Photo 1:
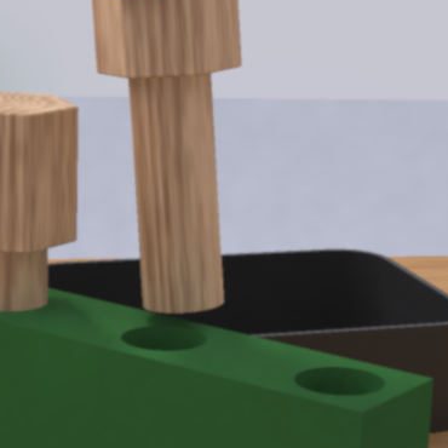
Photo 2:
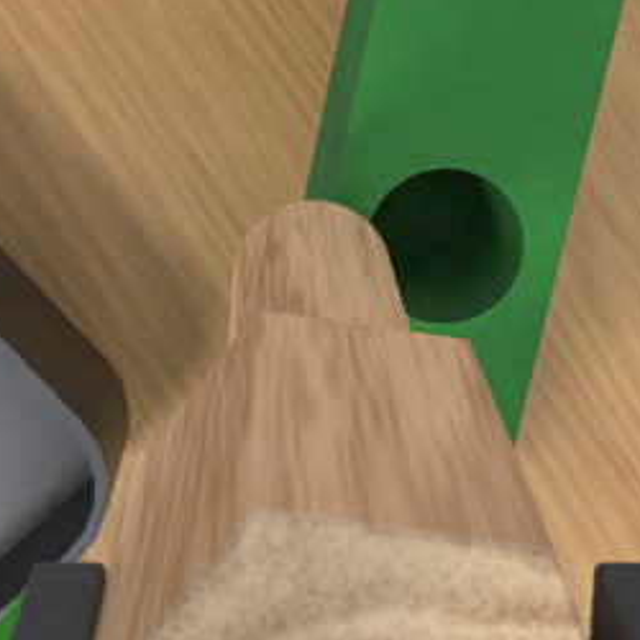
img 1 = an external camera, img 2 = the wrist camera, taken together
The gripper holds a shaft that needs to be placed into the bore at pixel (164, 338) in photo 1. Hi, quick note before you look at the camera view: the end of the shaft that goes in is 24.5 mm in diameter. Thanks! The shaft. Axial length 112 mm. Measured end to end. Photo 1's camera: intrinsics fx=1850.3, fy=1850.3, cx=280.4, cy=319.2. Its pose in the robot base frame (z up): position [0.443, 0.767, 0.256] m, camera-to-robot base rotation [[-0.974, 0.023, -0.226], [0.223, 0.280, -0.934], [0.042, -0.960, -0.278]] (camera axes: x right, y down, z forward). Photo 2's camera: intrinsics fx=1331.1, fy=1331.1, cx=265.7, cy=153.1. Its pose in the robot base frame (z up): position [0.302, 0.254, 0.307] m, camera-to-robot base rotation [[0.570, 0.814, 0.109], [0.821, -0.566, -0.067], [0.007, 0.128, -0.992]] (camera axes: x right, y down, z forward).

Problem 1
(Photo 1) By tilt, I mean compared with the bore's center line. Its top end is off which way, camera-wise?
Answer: Away from the camera.
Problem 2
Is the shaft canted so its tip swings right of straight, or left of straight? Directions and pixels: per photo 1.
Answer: Right
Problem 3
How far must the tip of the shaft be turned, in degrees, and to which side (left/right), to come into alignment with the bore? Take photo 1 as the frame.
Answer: 5 degrees, left
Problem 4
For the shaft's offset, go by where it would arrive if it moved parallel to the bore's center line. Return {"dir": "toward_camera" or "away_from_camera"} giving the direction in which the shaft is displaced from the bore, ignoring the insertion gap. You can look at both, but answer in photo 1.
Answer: {"dir": "away_from_camera"}
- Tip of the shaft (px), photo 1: (183, 303)
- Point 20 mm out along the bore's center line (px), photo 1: (165, 272)
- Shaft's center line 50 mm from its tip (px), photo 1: (173, 139)
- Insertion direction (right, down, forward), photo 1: [-0.04, 0.96, 0.28]
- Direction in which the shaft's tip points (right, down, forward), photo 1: [0.05, 0.97, 0.24]
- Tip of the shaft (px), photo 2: (312, 276)
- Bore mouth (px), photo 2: (444, 246)
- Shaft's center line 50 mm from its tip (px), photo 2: (326, 408)
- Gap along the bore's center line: 5 mm
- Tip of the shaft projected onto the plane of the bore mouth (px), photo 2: (310, 269)
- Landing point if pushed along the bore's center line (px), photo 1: (183, 318)
